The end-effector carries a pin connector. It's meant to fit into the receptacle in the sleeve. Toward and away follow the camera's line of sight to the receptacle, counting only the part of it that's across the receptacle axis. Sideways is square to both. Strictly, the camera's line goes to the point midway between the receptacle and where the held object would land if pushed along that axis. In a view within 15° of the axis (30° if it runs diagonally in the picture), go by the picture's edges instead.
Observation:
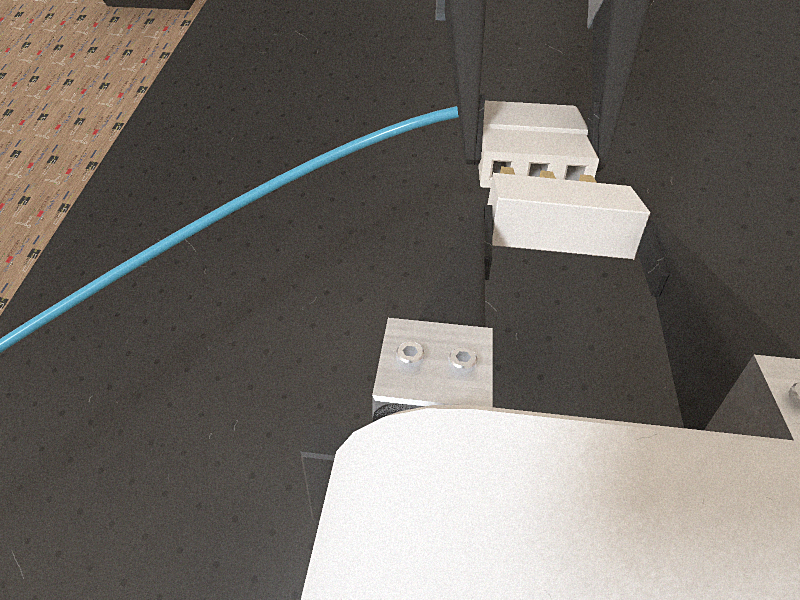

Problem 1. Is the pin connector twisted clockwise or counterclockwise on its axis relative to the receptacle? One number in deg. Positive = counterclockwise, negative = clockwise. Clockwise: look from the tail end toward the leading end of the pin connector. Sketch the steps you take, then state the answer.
Across its leading end, its midline runs from (500, 172) to (590, 181)
Matched to the receptacle, that would run from (499, 173) to (591, 179)
So it's rolled about 2° clockwise
So: -2

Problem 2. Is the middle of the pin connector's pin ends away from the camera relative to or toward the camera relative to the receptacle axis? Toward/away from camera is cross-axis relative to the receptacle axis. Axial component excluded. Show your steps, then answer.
Leading end at (545, 176), receptacle at (538, 172)
Gap along the axis ≈ 12.1 mm
Pushed straight in, it lands at (540, 160)
Its miss has a component of 11.5 px toward the camera
Scale that way ≈ 2.82 px/mm
Offset = 11.5 / 2.82 = 4.1 mm
So: Toward

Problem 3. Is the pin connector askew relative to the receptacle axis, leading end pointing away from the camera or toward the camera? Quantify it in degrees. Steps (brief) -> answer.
If it were straight, the pin connector would be seen about 27° from end-on
It's seen about 23° from end-on
Its tail end leans 27 - 23 = 4° toward the camera, so its leading end points away from the camera
So: Away, 4 deg

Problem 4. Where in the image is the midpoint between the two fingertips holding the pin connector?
(563, 222)

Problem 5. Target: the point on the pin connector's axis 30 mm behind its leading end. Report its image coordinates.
(563, 218)

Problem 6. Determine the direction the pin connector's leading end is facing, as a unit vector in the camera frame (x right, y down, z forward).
[0.05, -0.54, 0.84]

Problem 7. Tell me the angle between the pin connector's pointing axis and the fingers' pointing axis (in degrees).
10 deg

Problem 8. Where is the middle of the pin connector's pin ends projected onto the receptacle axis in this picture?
(543, 189)
